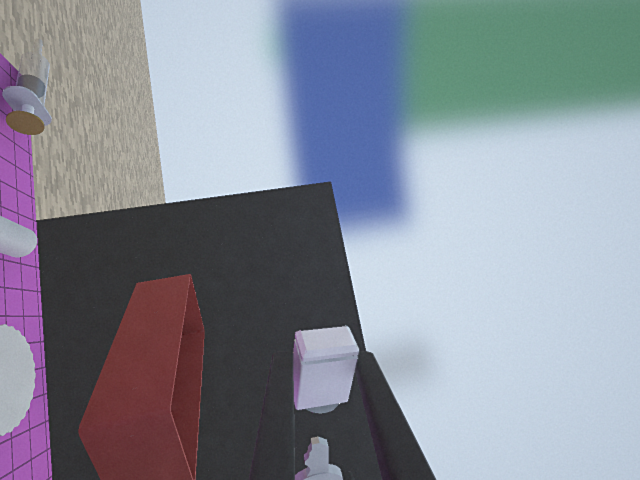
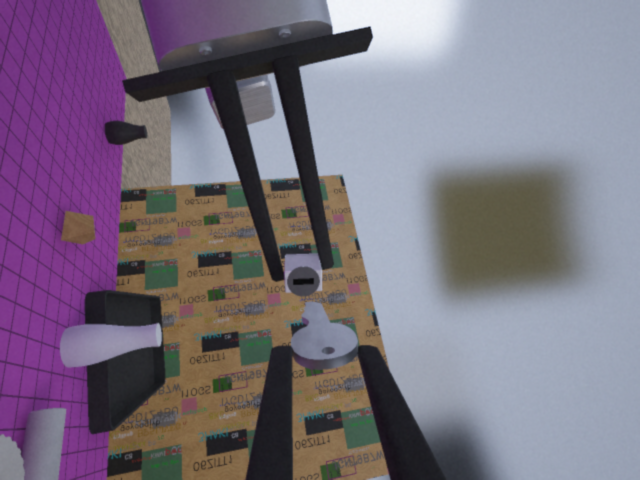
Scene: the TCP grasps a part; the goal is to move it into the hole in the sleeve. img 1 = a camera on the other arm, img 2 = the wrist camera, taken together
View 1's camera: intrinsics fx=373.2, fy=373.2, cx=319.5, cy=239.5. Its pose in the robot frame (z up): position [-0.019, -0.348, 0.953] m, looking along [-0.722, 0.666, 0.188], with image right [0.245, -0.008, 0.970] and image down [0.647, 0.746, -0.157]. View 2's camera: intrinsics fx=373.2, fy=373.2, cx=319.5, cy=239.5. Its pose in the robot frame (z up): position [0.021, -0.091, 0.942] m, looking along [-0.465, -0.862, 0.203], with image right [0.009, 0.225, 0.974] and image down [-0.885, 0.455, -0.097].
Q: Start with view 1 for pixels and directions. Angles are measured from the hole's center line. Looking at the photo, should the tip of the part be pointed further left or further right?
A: It should be pointed further right.
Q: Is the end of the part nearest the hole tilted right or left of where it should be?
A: left
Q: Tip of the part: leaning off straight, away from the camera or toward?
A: Toward
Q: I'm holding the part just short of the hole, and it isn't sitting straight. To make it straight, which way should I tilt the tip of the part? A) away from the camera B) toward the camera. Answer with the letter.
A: A
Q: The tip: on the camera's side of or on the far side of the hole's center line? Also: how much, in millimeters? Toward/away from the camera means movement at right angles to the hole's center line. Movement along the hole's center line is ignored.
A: 0.4 mm to the camera's side
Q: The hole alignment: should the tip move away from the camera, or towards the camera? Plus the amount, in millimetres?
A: 0.4 mm away
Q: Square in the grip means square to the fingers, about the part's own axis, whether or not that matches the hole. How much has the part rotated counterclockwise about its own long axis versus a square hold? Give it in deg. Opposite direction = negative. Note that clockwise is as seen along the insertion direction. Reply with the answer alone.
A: +6
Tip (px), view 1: [315, 440]
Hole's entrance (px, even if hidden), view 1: [318, 392]
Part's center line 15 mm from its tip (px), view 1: [316, 464]
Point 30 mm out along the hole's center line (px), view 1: [309, 447]
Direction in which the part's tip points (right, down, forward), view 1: [-0.02, -0.87, -0.50]
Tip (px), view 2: [308, 304]
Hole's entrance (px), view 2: [303, 281]
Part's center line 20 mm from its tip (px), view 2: [318, 330]
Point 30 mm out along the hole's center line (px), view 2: [305, 313]
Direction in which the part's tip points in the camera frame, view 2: [-0.20, -0.27, 0.94]
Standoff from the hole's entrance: 24.7 mm
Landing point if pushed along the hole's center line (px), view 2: [306, 279]
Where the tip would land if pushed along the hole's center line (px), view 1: [323, 394]
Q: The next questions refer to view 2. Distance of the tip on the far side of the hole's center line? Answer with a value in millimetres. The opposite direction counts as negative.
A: -0.9
